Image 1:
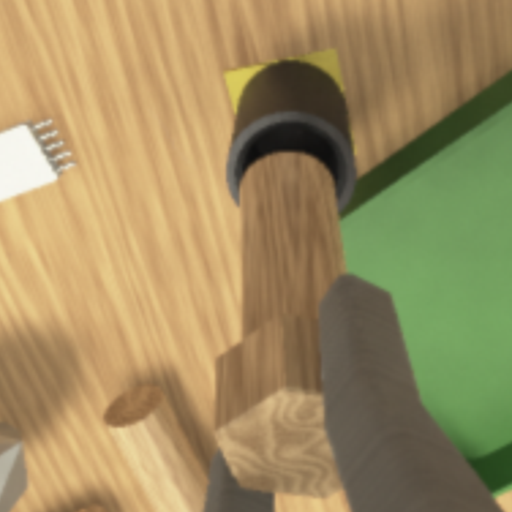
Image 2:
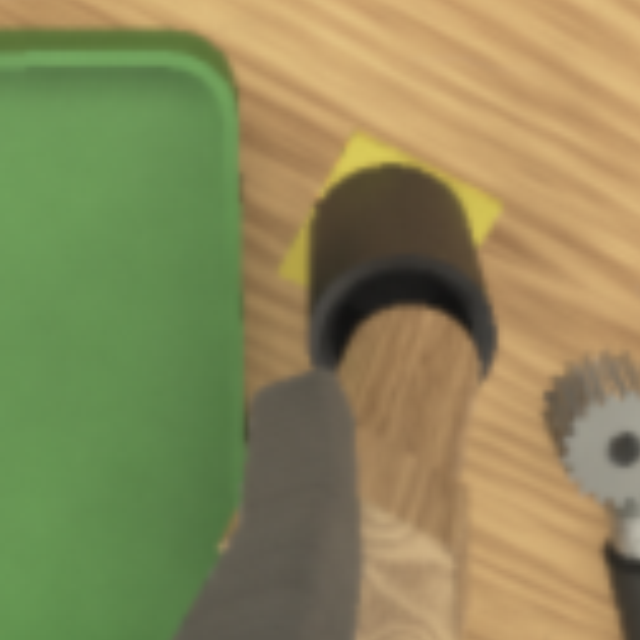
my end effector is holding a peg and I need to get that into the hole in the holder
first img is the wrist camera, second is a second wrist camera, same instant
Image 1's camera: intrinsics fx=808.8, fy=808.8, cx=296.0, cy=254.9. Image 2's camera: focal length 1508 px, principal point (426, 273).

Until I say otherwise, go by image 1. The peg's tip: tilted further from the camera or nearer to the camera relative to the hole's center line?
nearer
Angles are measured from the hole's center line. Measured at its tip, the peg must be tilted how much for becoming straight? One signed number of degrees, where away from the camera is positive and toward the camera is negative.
+11.2°
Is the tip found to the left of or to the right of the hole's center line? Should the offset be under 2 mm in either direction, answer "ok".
ok
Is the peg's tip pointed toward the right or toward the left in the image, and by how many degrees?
Toward the left, 3.4°
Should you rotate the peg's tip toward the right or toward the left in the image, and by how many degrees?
Toward the right, 3.4°
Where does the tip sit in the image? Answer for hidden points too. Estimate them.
(287, 191)
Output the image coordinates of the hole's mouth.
(291, 174)
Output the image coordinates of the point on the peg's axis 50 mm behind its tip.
(300, 357)
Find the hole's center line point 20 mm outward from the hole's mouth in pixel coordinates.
(290, 212)
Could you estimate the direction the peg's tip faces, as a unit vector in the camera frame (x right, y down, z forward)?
[-0.06, -0.65, 0.76]
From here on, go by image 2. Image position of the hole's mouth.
(402, 341)
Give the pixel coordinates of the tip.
(412, 370)
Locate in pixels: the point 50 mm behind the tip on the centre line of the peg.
(365, 525)
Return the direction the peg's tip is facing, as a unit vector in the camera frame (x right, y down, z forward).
[0.11, -0.33, 0.94]
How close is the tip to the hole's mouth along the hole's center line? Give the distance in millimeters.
10.5 mm
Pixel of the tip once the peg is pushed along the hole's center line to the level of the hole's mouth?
(408, 339)
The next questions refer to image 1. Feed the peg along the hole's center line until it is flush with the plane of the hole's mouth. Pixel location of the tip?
(287, 172)
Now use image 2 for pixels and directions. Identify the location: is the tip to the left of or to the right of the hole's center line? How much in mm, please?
right, 0.9 mm
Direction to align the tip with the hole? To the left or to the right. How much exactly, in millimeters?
left, 0.9 mm
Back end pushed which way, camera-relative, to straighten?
Away from the camera.
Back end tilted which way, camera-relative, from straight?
Toward the camera.
